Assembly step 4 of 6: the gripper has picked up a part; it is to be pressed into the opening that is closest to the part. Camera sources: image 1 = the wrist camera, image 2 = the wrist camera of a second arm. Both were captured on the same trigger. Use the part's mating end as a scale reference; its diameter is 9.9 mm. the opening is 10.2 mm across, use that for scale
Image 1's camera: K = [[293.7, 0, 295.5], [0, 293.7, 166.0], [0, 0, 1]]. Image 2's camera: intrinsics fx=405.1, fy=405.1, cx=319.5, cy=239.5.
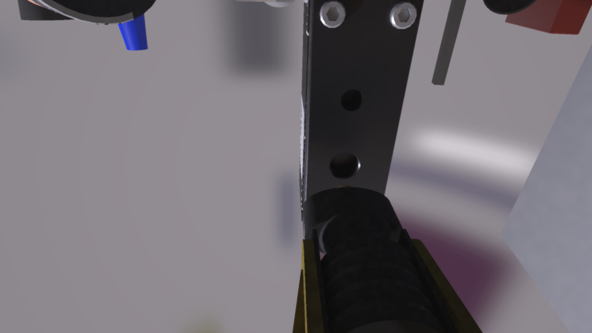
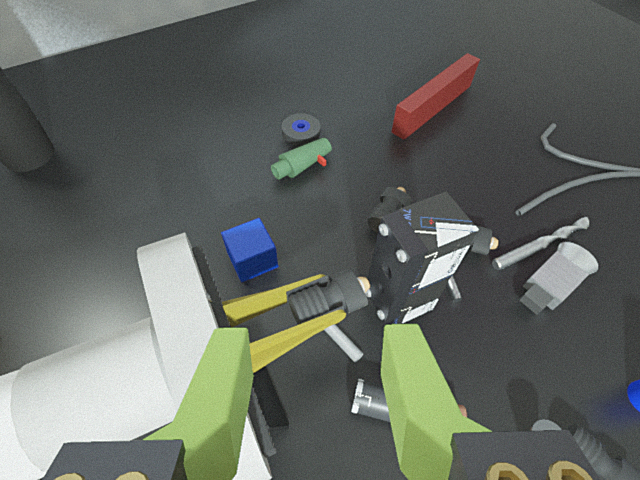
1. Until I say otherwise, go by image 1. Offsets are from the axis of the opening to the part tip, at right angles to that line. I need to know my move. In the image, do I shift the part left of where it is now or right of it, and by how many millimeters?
Right of it, 3.0 mm
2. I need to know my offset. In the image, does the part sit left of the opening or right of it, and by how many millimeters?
Left of it, 3.0 mm
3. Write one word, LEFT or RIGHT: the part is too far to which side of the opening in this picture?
LEFT
